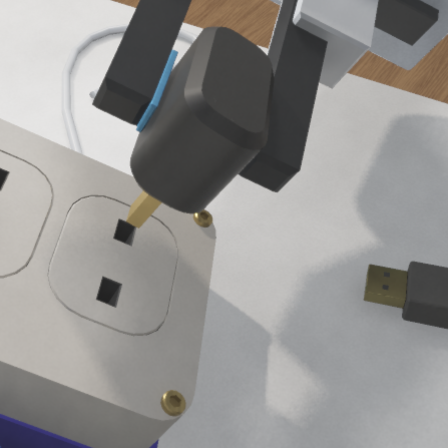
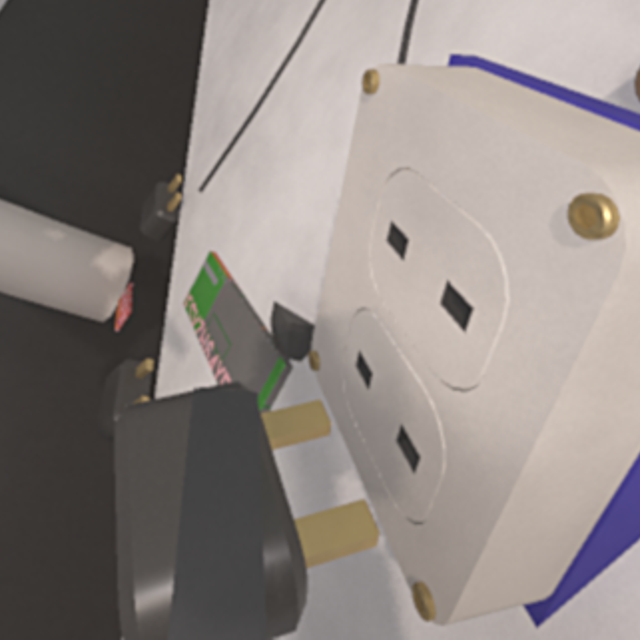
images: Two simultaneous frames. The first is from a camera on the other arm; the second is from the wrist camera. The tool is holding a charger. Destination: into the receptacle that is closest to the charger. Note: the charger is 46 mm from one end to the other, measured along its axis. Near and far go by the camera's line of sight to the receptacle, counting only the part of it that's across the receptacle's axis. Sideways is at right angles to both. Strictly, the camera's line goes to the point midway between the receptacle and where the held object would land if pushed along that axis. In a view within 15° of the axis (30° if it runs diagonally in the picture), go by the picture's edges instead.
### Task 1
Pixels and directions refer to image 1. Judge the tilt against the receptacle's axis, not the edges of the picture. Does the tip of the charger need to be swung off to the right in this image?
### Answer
Yes.
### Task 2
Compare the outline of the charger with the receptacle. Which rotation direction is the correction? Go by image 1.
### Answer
Counterclockwise
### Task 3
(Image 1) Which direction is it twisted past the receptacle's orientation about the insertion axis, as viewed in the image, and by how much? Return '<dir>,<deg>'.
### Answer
clockwise,2
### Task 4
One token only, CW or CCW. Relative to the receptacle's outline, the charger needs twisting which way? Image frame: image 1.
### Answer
CCW
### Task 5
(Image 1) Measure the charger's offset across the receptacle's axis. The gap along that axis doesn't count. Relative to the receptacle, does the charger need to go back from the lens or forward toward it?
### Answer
Forward toward the lens, 12.4 mm.
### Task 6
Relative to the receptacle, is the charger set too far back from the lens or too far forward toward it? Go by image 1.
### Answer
Too far back from the lens, 12.4 mm.
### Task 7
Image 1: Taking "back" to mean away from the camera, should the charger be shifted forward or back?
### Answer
forward
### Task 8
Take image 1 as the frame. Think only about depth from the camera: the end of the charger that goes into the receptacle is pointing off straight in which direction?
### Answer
Toward the camera
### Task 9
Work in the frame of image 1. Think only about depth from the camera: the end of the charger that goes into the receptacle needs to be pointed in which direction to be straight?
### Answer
Away from the camera
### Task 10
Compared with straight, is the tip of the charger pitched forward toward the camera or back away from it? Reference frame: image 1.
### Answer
The tip is pitched forward toward the camera.
